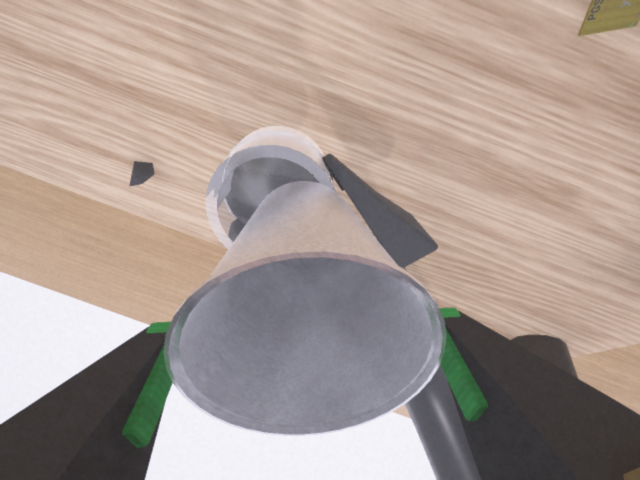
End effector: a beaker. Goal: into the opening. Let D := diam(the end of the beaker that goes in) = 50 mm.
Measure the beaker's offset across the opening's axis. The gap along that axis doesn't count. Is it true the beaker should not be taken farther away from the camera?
Yes
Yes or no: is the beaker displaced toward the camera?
No
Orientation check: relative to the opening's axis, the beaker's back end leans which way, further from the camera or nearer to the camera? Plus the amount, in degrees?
Nearer, 1 deg
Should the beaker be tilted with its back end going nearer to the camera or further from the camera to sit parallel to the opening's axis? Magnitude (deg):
Further, 1 deg
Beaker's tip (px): (304, 229)
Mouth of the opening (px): (274, 213)
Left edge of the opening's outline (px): (216, 209)
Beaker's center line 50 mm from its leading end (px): (307, 295)
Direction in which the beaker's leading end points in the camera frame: [-0.07, -0.49, 0.87]
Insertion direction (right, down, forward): [-0.08, -0.50, 0.86]
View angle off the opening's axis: 25 deg
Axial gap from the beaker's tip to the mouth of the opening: 1.9 mm
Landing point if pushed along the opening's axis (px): (304, 227)
